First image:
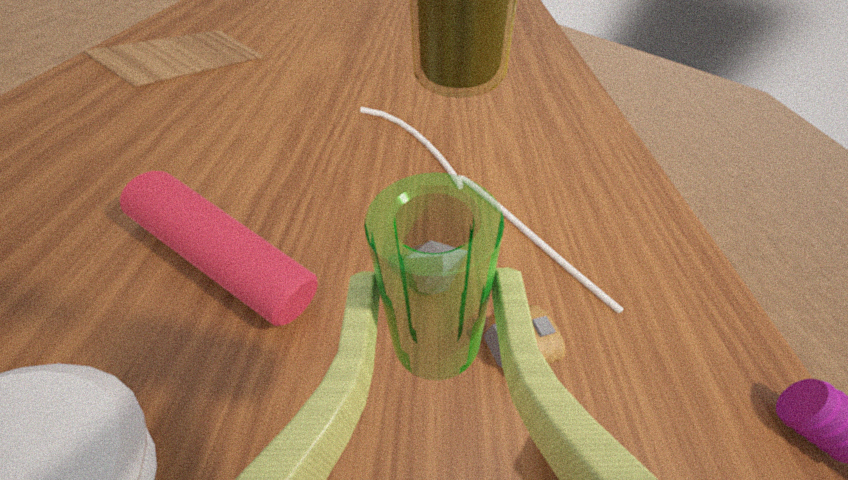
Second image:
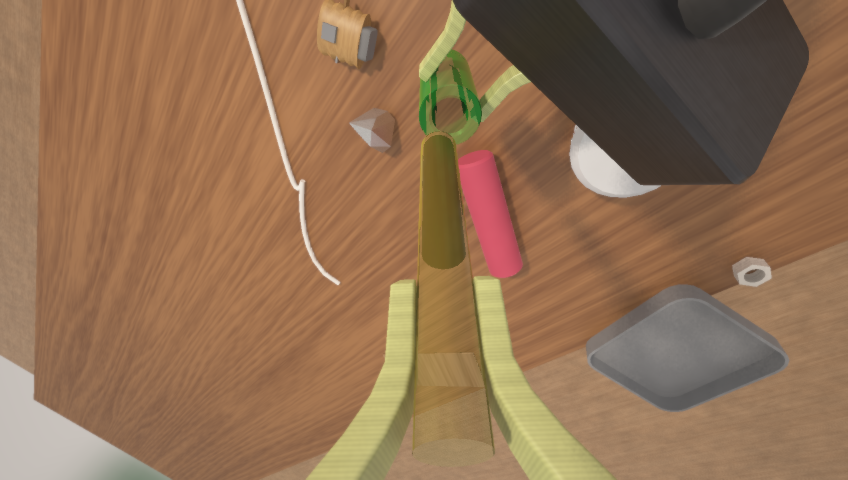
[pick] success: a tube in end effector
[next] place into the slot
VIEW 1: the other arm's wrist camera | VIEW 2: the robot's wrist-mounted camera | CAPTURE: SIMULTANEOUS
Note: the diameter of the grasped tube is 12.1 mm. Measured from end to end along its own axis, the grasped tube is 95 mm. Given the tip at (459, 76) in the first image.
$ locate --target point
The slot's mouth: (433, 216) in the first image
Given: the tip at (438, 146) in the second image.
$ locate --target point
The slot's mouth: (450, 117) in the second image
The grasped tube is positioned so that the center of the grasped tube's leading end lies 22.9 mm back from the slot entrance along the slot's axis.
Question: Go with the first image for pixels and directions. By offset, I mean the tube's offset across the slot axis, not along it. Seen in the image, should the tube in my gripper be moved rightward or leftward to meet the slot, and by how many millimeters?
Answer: Leftward, 3.6 mm

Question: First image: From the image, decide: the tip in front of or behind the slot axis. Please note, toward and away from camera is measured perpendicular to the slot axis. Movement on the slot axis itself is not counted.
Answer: behind

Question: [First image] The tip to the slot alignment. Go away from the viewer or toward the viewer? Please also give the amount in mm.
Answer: toward, 3.8 mm

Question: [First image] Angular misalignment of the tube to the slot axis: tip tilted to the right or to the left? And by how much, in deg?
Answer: 0°
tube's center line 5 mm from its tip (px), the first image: (461, 36)
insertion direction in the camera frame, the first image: [0.03, 0.64, 0.77]
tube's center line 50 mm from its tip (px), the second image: (443, 246)
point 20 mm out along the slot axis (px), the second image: (453, 140)
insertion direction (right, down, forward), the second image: [0.00, -0.67, 0.74]
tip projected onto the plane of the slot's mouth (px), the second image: (436, 118)
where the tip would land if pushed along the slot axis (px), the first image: (454, 201)
